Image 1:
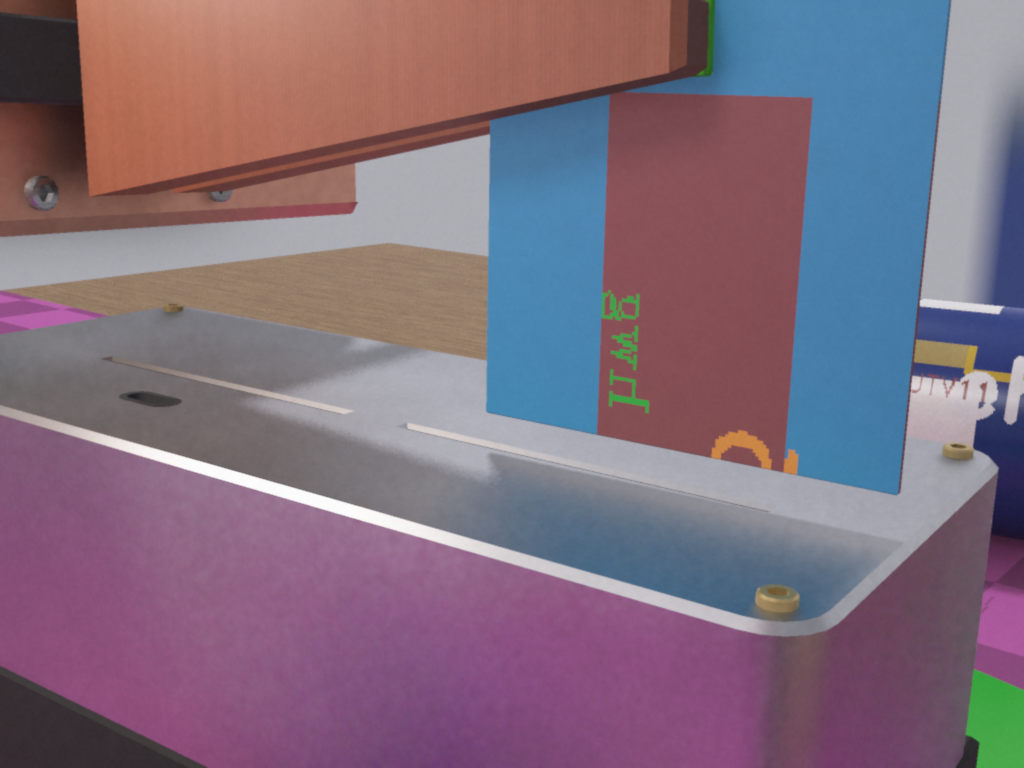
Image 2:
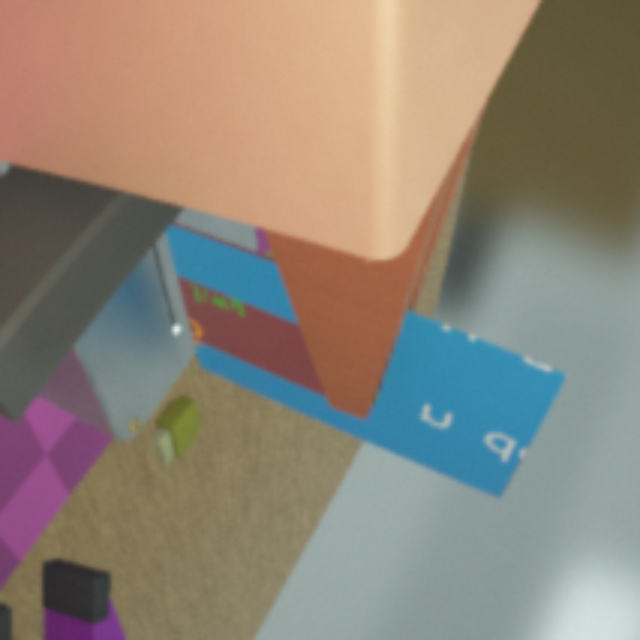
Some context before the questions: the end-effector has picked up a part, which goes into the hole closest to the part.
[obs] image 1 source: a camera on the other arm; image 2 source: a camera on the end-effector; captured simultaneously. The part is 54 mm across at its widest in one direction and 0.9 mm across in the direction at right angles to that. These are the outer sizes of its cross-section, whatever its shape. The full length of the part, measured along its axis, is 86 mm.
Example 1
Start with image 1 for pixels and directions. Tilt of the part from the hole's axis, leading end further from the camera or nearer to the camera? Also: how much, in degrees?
Further, 1 degree

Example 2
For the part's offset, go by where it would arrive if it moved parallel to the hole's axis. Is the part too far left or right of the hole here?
right

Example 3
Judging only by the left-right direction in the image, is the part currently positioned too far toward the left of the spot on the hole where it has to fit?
No

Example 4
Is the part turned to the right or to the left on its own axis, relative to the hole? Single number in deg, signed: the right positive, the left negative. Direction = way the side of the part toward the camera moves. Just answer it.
2

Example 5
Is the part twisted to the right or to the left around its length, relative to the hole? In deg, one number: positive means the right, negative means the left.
2

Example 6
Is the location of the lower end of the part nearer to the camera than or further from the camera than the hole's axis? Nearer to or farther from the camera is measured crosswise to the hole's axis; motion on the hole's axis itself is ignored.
Nearer

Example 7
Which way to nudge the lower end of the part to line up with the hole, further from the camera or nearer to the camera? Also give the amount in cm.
Further, 0.7 cm

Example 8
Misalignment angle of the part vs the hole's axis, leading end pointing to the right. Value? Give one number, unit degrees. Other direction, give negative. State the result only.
0
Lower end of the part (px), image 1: (673, 449)
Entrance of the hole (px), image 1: (568, 462)
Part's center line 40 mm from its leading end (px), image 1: (691, 108)
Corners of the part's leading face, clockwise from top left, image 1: (494, 414), (498, 413), (887, 491), (884, 493)
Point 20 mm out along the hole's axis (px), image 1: (573, 308)
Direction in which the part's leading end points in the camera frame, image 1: [-0.02, 0.97, 0.25]
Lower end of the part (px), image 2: (184, 302)
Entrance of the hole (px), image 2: (158, 253)
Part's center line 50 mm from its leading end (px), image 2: (374, 382)
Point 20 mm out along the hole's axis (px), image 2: (232, 281)
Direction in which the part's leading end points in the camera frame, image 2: [-0.90, -0.37, 0.21]
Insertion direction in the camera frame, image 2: [-0.91, -0.37, 0.21]
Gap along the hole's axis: 0.5 cm
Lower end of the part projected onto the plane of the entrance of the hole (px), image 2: (168, 295)
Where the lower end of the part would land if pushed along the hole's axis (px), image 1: (671, 485)
